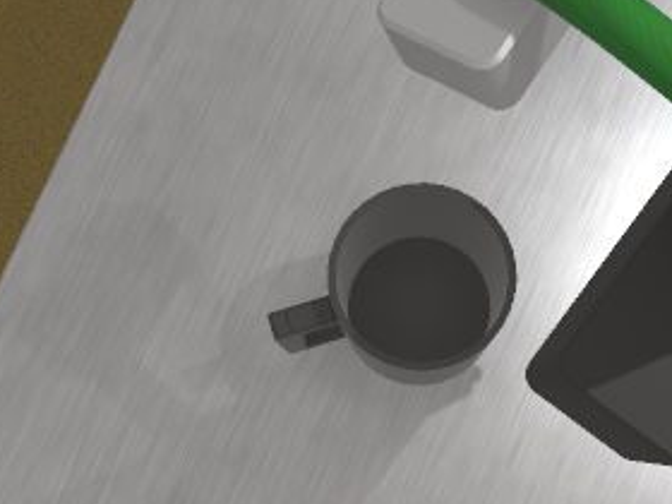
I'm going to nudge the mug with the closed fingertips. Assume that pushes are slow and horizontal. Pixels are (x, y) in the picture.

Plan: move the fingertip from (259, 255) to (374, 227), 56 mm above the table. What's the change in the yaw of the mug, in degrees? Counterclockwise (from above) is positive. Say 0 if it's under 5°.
-27
